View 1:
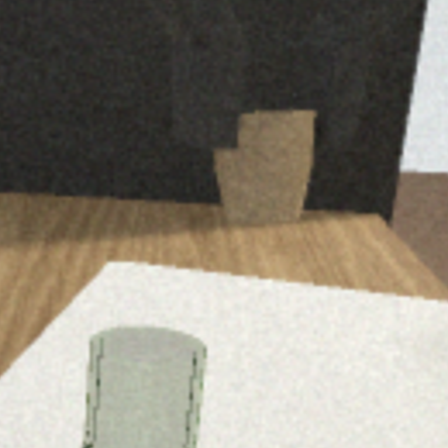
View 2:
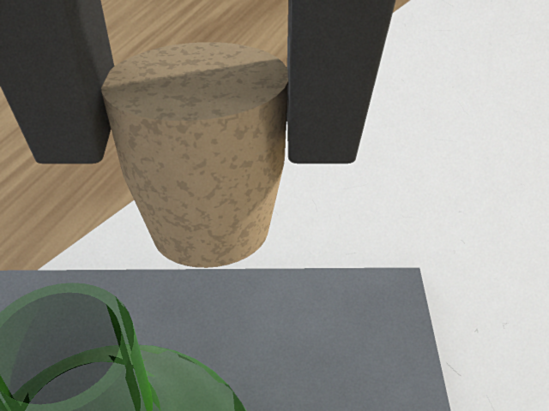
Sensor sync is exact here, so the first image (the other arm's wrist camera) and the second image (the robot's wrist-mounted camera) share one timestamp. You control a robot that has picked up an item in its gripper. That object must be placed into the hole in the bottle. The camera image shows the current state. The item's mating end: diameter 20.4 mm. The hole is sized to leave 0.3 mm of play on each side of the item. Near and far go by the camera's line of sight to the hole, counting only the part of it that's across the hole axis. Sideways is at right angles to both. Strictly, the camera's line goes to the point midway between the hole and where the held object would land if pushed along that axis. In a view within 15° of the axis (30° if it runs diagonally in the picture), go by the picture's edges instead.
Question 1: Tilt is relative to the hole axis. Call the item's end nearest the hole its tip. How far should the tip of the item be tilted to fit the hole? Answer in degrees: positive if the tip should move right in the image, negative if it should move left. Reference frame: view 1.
-7°
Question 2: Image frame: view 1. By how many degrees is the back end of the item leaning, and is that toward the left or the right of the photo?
7°, toward the left.
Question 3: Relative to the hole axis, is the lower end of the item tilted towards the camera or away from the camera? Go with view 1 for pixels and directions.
towards
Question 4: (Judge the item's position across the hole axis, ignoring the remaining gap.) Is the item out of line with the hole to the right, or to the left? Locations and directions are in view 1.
right
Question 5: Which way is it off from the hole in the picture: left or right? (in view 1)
Right
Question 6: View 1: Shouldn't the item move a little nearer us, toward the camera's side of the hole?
Yes
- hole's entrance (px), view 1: [148, 344]
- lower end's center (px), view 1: [263, 218]
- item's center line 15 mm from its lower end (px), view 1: [262, 148]
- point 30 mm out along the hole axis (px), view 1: [159, 207]
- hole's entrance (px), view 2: [55, 344]
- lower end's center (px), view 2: [211, 230]
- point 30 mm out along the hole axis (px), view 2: [0, 218]
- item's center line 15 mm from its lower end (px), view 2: [201, 133]
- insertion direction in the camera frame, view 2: [0.00, 0.70, 0.71]
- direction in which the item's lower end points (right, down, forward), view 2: [0.02, 0.82, 0.58]
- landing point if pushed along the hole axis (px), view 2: [221, 335]
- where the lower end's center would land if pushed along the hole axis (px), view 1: [249, 330]
